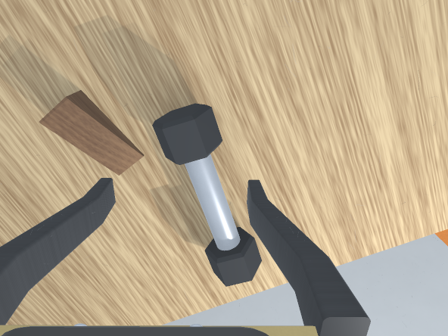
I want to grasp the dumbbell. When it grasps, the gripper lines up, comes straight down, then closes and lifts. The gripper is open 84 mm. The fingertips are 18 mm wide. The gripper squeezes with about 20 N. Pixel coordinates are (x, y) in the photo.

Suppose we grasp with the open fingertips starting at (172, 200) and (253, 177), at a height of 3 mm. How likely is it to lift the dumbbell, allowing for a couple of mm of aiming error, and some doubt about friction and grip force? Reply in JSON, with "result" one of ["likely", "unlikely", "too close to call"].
{"result": "likely"}
